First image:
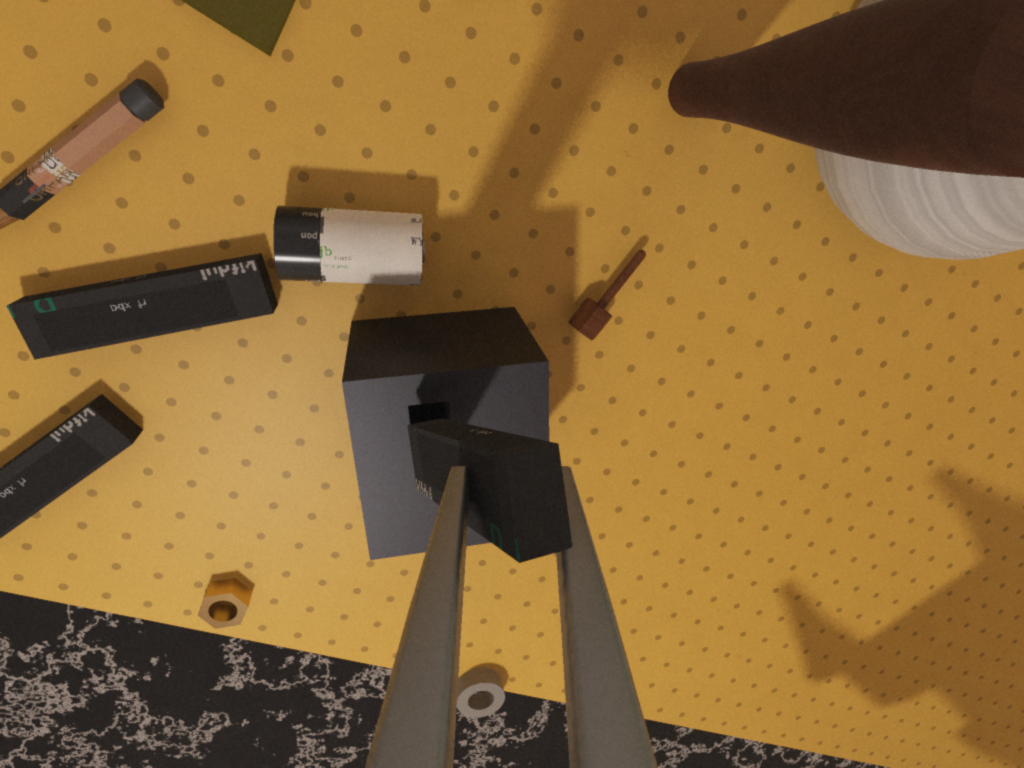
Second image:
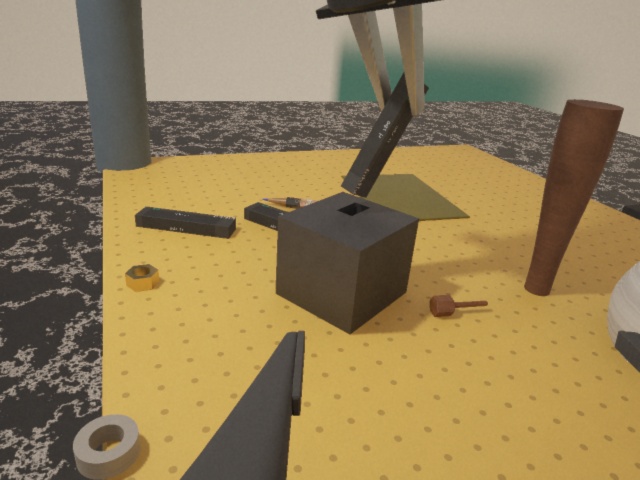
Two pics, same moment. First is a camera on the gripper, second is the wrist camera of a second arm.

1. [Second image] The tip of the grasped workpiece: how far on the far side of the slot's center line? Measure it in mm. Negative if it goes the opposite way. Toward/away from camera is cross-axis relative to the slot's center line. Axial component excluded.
0.5
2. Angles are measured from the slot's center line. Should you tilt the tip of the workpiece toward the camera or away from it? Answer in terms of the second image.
away
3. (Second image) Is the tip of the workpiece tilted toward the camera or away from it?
toward
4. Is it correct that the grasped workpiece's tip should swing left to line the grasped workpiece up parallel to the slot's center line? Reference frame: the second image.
No
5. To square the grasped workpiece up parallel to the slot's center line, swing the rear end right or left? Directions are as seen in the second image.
Left
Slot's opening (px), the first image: (431, 433)
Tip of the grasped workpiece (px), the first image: (429, 453)
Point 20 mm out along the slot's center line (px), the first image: (435, 465)
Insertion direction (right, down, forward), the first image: [-0.18, -0.40, 0.90]
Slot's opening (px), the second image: (353, 209)
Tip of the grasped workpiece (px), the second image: (353, 192)
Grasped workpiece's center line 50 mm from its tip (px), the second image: (389, 127)
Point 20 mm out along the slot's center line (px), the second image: (356, 182)
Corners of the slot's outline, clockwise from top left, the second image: (336, 210), (355, 202), (370, 207), (351, 216)
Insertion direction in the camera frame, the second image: [-0.08, 0.90, 0.43]
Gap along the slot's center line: 12.3 mm
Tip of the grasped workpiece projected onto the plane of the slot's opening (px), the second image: (351, 208)
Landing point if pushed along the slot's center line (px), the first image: (427, 434)
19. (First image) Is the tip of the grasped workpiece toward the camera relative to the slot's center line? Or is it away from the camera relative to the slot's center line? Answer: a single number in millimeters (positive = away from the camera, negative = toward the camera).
0.3
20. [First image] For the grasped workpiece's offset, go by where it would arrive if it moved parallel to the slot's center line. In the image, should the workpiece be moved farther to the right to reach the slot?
Yes
